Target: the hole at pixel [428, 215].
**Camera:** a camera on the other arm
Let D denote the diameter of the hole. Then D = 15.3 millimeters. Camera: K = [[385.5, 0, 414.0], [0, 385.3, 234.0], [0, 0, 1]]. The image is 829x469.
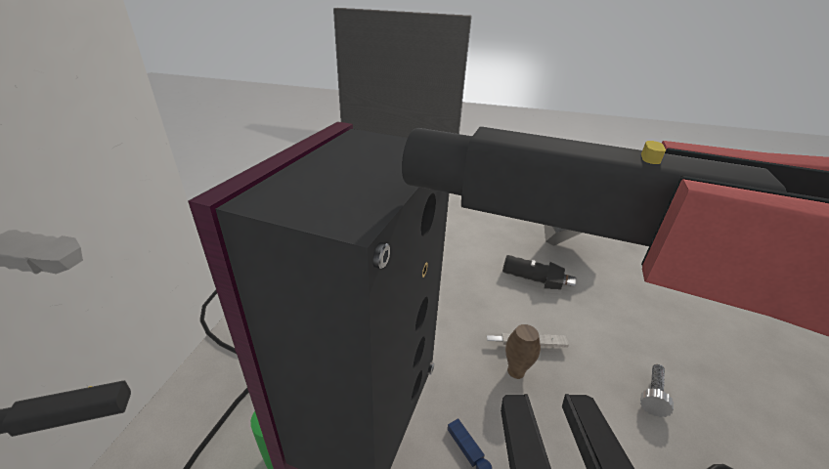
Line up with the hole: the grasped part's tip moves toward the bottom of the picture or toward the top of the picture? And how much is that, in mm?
15.7 mm down
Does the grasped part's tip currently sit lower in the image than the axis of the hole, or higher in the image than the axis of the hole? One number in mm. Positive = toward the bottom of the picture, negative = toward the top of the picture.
-15.7
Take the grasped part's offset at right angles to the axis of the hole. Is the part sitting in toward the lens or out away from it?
in
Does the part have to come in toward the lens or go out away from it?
out
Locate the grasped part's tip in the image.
(411, 156)
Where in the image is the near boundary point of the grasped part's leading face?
(403, 152)
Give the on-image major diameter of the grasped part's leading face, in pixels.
55
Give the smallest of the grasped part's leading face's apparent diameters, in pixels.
17
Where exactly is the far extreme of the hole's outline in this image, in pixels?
(434, 215)
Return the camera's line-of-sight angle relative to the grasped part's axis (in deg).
71
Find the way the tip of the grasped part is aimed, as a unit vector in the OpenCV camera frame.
[-0.94, -0.22, 0.27]
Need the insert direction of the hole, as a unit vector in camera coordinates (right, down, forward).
[-0.94, -0.22, 0.27]
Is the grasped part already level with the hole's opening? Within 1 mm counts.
yes
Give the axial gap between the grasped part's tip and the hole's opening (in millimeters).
0.2
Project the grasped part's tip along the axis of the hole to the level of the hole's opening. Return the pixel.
(411, 156)
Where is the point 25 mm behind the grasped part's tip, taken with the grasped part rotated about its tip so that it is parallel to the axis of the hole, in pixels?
(509, 174)
